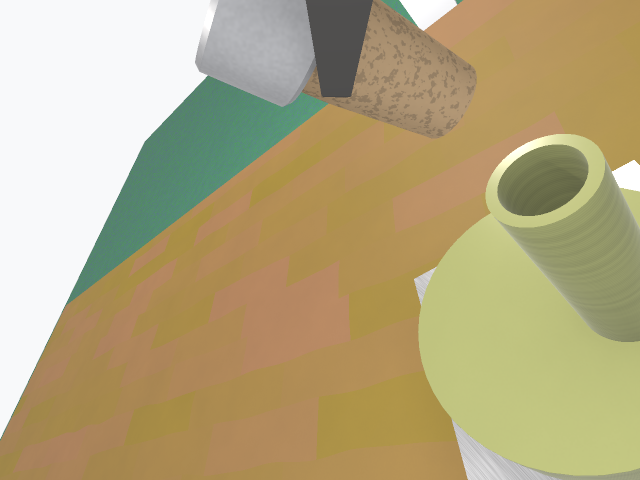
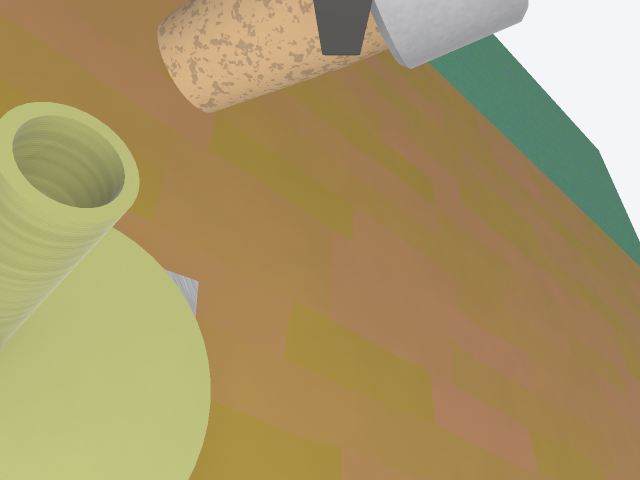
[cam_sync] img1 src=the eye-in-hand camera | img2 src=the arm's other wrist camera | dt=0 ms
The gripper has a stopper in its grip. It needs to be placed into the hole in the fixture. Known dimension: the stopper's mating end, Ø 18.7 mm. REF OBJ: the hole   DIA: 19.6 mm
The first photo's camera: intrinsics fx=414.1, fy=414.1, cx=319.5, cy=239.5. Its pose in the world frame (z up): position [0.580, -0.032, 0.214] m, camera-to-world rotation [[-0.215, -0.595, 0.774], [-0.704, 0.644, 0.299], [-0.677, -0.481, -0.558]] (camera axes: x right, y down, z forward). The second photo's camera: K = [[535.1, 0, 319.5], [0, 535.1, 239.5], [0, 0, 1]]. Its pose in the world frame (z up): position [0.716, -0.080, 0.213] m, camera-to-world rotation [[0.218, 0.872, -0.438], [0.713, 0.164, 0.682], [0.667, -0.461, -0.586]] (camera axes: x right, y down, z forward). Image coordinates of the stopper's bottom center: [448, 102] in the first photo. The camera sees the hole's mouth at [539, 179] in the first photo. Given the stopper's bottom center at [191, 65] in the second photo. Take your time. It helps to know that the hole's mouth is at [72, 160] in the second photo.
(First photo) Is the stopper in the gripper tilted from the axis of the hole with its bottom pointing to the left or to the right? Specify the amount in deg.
right, 21°
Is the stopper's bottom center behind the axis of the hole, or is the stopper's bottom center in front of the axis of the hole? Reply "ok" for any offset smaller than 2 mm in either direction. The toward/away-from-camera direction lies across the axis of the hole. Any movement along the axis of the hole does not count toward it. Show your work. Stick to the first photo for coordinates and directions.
The first photo: bottom at [448, 102], hole at [539, 179]
The second photo: bottom at [191, 65], hole at [72, 160]
Let g be the gap along the axis, d the offset away from the first photo's camera, and s the offset to the right in the first photo
s ≈ -5.5 mm
In the first photo it looks 21.7 mm out along the axis: 0.67 g + 0.74 d + 0.03 s = 21.7
In the second photo it looks 21.5 mm out along the axis: 0.67 g - 0.72 d - 0.2 s = 21.5
Solving: g = 31.5 mm, d = 1.0 mm
Final answer: ok
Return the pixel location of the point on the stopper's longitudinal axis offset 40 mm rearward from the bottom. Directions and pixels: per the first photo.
[253, 3]
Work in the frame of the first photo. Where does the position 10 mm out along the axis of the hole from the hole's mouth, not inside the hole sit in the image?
[522, 153]
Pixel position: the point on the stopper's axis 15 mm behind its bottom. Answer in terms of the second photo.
[277, 22]
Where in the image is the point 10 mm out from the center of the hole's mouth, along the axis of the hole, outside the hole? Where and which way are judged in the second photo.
[95, 128]
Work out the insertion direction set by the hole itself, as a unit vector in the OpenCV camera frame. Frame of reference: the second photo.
[-0.67, 0.46, 0.59]
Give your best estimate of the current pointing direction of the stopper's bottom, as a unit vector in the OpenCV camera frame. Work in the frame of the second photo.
[-0.89, 0.29, 0.35]
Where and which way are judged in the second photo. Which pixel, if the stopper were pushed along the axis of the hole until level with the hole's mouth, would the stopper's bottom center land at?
[101, 176]
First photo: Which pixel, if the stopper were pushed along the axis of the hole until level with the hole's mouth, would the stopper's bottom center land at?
[515, 190]
